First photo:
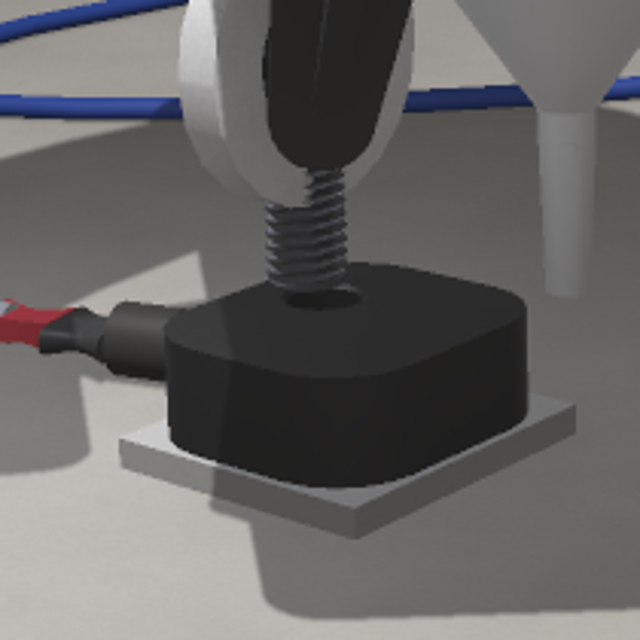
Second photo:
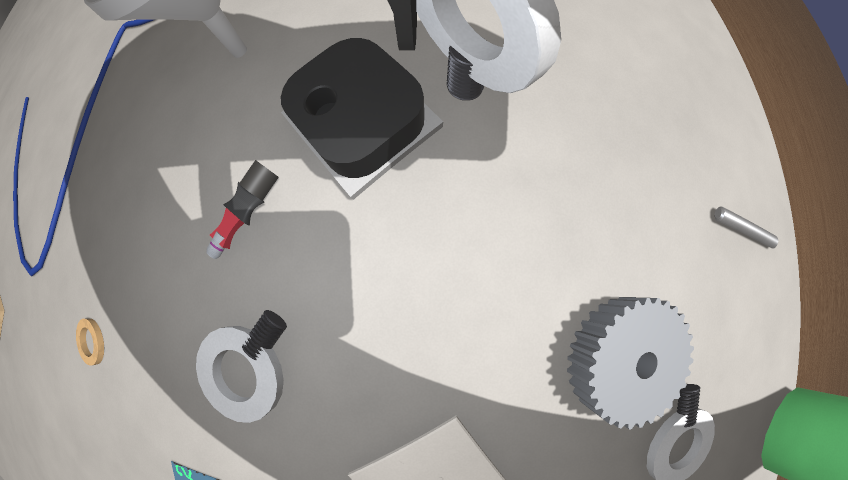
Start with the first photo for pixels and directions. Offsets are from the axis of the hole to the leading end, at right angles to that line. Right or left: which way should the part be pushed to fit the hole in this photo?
It should be pushed to the right.

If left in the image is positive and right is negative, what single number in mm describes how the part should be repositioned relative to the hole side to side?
-2.0 mm

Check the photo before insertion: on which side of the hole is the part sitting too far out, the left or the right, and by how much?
The left, 2.0 mm

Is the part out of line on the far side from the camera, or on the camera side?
On the camera side, 45.9 mm.

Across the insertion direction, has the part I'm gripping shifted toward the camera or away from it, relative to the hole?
It has shifted toward the camera.

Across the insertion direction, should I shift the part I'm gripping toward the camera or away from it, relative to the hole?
I should shift it away from the camera.
